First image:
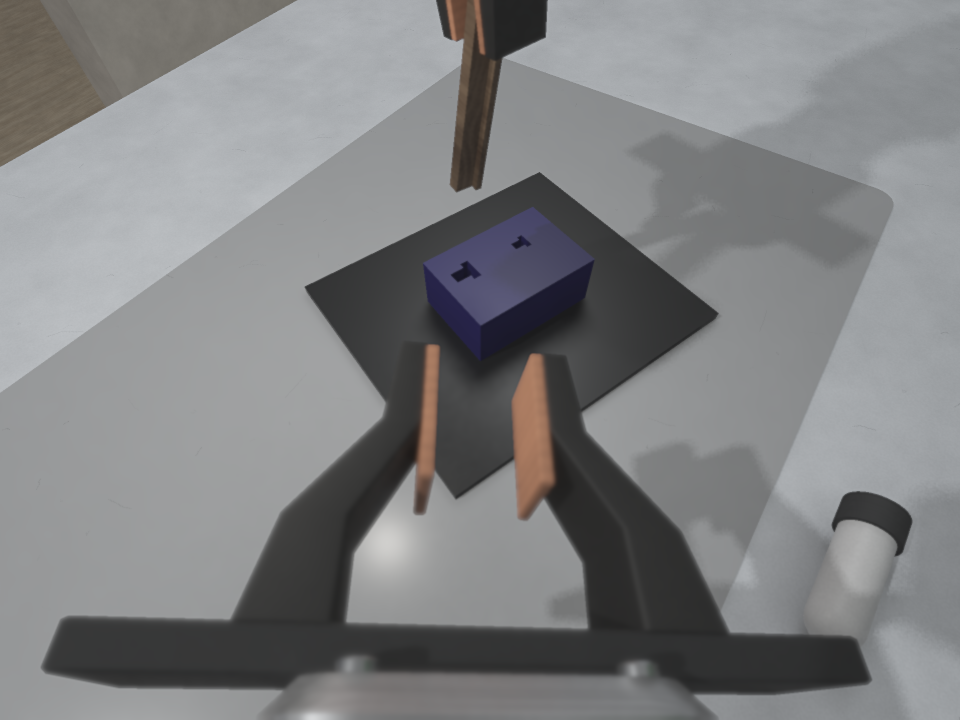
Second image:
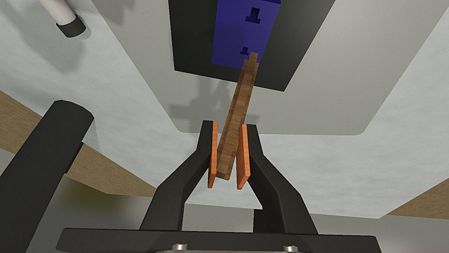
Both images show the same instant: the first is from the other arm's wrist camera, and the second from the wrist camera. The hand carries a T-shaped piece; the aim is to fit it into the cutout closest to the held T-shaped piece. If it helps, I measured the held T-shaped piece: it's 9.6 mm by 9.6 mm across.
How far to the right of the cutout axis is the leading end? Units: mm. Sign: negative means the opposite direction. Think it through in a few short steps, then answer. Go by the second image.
Leading end at [253, 58], cutout at [254, 15]
Gap along the axis ≈ 43.6 mm
Pushed straight in, it lands at [256, 19]
Its miss has a component of 2.6 px to the right
Scale that way ≈ 1.36 px/mm
Offset = 2.6 / 1.36 = 1.9 mm
=> 1.9

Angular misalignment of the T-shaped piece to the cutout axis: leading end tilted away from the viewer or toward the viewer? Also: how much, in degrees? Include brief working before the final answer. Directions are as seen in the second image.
If it were straight, the T-shaped piece would be seen about 39° from end-on
It's seen about 42° from end-on
Its rear end leans 42 - 39 = 3° away from the viewer, so its leading end points toward the viewer
=> Toward, 3°

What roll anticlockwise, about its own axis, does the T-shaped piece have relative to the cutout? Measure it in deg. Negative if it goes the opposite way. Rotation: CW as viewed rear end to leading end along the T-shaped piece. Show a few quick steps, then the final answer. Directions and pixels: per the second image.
Across its leading end, its midline runs from [246, 56] to [259, 59]
Matched to the cutout, that would run from [246, 56] to [259, 59]
So it's rolled about 0°
=> 0

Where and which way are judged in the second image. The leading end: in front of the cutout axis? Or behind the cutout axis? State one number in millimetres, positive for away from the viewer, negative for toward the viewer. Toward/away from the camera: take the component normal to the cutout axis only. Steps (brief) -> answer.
The second image: leading end at [253, 58], cutout at [254, 15]
The first image: leading end at [463, 185], cutout at [464, 273]
Let g be the gap along the axis, d the offset away from the second image's camera, and s the offset to the right in the second image
s ≈ 1.9 mm
In the second image it looks 23.6 mm out along the axis: 0.48 g + 0.88 d - 0.01 s = 23.6
In the first image it looks 32.4 mm out along the axis: 0.69 g + 0.5 d + 0.53 s = 32.4
Solving: g = 43.1 mm, d = 3.3 mm
=> 3.3

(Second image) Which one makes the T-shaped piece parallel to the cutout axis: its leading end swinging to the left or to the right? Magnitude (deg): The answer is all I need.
Left, 8°

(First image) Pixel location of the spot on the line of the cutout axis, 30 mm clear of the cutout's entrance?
[462, 220]

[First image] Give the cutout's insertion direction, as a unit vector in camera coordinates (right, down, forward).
[0.01, 0.56, 0.83]

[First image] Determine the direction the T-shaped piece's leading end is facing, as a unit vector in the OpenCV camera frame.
[-0.11, 0.51, 0.86]

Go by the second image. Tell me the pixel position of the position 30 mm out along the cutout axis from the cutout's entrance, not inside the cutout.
[251, 40]

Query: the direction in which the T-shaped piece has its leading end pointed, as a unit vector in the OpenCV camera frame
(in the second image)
[0.26, -0.84, 0.48]

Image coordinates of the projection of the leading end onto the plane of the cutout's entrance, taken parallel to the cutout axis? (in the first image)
[466, 267]
